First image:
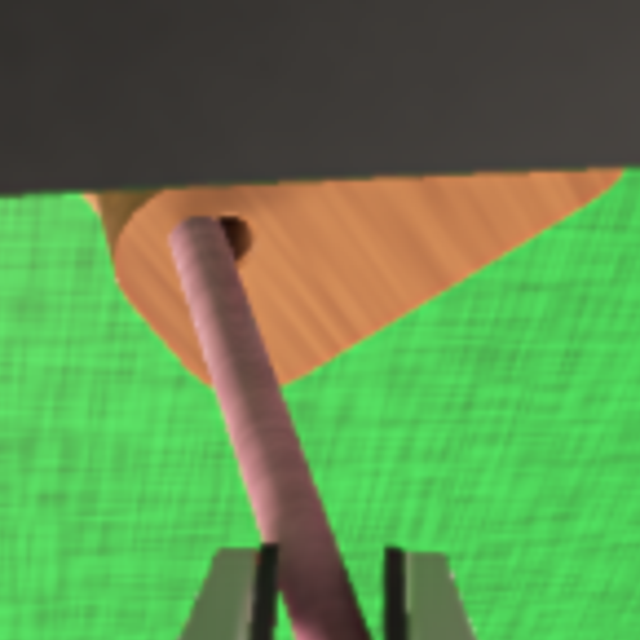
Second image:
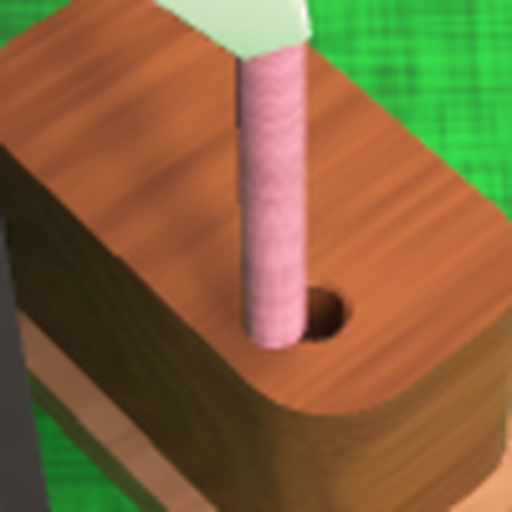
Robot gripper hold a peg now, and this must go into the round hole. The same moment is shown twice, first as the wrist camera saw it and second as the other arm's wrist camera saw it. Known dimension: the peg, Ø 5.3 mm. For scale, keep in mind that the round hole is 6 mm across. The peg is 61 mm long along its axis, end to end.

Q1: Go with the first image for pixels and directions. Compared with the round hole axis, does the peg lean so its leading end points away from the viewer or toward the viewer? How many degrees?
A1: 0°
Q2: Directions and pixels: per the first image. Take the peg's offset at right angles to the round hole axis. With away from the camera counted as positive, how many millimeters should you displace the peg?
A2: 5 mm
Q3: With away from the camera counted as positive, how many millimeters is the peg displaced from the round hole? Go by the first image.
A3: -5 mm
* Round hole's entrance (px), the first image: [225, 244]
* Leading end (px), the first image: [196, 238]
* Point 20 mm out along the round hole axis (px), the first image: [271, 370]
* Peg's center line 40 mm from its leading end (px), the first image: [298, 535]
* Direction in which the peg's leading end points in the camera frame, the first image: [-0.24, -0.59, 0.77]
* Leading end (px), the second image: [274, 322]
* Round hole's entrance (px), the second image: [312, 310]
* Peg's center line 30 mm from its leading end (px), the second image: [269, 97]
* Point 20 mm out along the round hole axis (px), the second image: [312, 168]
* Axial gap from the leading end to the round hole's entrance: 4 mm
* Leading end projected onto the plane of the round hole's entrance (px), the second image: [274, 350]
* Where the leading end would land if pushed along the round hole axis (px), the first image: [188, 214]
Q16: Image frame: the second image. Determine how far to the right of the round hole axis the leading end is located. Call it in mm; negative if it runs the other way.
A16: -3
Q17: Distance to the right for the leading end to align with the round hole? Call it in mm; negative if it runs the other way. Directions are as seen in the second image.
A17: 3
